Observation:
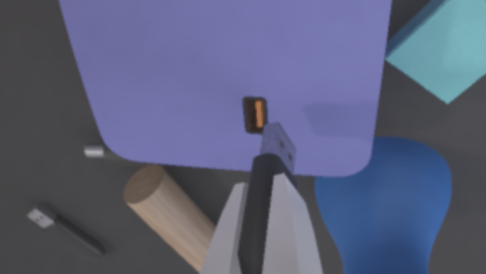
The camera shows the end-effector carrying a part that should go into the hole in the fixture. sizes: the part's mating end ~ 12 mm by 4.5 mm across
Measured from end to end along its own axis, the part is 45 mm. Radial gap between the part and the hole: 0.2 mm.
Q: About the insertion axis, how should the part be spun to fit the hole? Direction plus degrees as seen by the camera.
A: CW 23°
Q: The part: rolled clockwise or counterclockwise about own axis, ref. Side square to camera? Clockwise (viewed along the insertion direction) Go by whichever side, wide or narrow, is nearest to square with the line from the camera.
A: Counterclockwise
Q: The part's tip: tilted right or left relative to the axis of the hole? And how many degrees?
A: Left, 1 degree
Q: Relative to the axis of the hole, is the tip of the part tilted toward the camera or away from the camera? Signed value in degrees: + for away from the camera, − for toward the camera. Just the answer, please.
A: -4
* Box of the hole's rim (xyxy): [245, 99, 265, 132]
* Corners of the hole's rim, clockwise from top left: (245, 99), (263, 100), (265, 132), (248, 131)
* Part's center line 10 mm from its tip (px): (276, 165)
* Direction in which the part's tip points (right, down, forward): [0.03, -0.70, 0.71]
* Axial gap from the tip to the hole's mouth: 7.3 mm
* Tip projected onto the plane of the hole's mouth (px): (283, 118)
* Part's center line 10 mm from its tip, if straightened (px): (276, 163)
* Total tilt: 4 degrees
